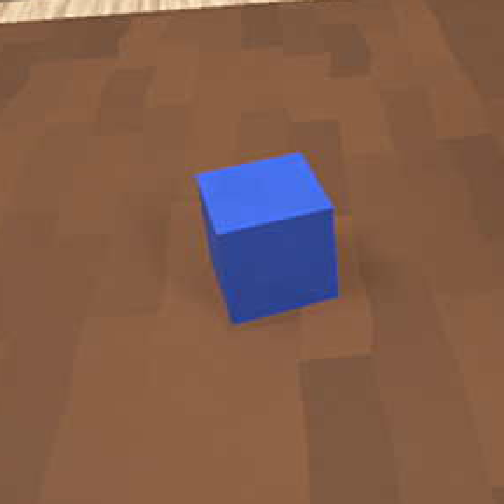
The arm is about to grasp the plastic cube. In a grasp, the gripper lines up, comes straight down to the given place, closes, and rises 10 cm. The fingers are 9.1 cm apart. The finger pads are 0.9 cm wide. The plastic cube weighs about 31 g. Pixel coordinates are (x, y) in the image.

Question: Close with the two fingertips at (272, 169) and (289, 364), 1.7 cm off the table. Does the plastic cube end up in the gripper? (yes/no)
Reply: yes
